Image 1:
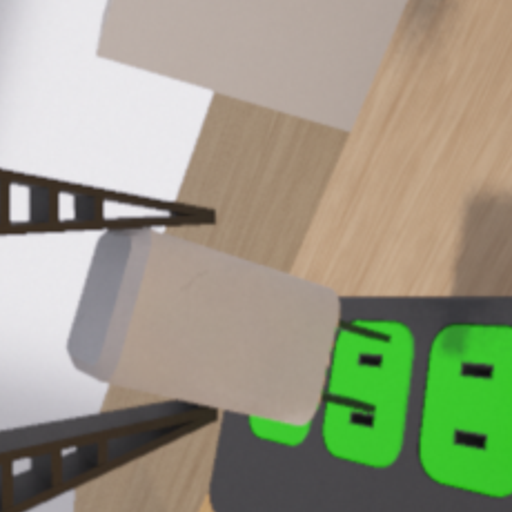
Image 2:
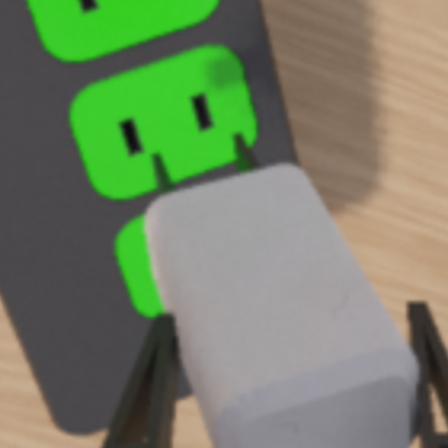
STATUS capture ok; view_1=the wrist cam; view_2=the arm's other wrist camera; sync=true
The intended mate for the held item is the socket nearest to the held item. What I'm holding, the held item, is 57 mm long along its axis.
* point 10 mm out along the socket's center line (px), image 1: (436, 394)
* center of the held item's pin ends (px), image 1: (372, 371)
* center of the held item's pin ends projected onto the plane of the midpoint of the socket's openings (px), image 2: (167, 92)
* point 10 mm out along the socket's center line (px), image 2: (180, 156)
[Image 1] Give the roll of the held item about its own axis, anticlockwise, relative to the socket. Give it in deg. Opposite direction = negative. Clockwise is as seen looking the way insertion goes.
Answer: -6.5
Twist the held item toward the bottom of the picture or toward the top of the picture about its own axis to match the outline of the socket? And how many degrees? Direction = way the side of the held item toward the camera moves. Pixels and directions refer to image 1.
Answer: up, 6.5°
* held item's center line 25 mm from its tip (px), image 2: (244, 259)
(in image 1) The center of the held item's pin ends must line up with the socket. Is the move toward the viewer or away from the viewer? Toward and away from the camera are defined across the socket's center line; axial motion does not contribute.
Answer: toward
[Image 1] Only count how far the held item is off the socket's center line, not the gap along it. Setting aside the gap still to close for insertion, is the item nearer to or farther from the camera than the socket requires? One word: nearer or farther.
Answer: farther
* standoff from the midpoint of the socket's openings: 20.6 mm
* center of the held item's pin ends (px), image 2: (198, 158)
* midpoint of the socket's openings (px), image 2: (167, 124)
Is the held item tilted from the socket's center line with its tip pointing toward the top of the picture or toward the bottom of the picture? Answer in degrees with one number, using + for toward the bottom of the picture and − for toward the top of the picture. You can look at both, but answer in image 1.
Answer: 0.0
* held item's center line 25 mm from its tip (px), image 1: (266, 342)
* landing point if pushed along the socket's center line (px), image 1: (448, 392)
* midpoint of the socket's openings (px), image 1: (473, 404)
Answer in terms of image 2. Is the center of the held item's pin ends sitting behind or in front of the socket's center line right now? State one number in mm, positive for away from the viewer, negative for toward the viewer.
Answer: -5.9
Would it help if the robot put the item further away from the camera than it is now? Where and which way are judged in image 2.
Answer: Yes
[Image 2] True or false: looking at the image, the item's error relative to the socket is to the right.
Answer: True
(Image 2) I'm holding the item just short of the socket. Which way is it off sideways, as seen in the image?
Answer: Right.
